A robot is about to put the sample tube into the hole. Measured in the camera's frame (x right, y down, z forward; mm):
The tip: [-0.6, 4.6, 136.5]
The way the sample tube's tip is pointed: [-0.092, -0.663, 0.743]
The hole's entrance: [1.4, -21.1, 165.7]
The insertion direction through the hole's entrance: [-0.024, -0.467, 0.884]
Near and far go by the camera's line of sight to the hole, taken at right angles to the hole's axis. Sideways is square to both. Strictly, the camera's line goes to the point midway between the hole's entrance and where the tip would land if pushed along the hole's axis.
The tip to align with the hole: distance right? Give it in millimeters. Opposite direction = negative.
+3.5
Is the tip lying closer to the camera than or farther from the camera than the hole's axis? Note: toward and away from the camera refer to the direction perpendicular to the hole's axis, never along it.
farther
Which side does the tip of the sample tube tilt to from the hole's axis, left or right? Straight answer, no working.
left
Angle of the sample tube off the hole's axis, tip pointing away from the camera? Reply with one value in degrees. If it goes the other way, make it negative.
-14
